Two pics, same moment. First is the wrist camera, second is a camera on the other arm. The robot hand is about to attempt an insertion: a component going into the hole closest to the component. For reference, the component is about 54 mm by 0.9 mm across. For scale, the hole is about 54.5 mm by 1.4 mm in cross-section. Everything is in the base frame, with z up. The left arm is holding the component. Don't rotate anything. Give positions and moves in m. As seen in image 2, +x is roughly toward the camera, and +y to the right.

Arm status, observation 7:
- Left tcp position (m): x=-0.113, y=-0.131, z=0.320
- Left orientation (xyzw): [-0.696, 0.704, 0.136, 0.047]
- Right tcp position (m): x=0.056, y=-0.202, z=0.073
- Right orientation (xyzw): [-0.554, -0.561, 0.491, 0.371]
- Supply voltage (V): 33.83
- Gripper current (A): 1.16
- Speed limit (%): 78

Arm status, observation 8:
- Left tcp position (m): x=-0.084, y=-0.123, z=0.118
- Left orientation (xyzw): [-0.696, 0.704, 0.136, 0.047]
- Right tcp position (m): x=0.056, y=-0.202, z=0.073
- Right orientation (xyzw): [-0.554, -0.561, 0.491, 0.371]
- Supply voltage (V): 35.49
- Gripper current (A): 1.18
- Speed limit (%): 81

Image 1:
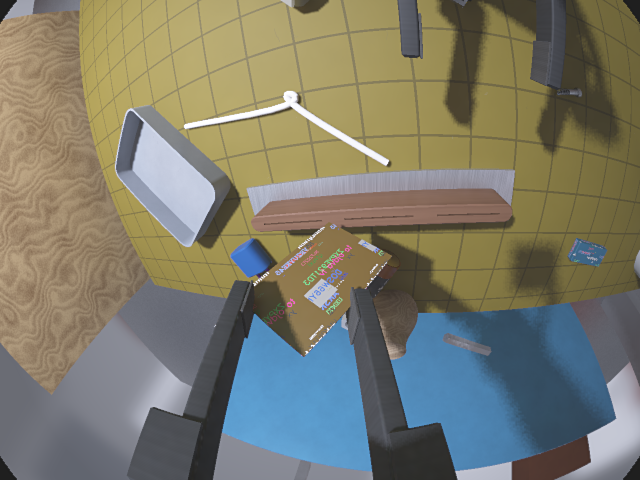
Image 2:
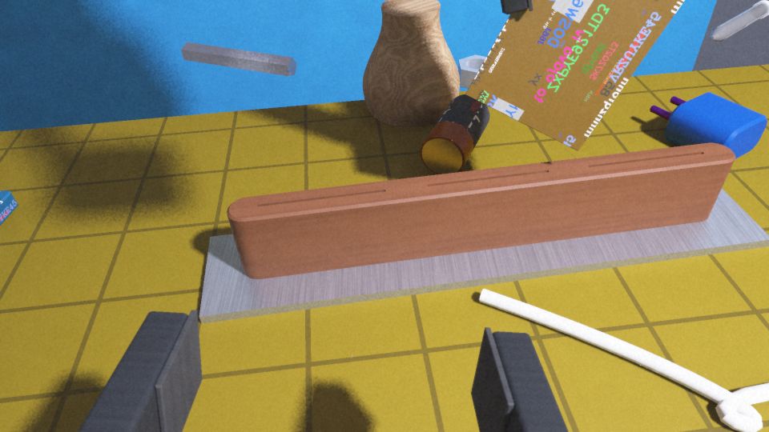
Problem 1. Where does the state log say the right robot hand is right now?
x=0.056, y=-0.202, z=0.073
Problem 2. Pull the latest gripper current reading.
1.18 A
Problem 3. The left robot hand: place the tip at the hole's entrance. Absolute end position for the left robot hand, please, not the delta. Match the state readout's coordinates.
x=-0.077, y=-0.135, z=0.094
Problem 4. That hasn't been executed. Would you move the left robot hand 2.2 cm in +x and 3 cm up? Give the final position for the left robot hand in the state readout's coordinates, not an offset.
x=-0.062, y=-0.123, z=0.148
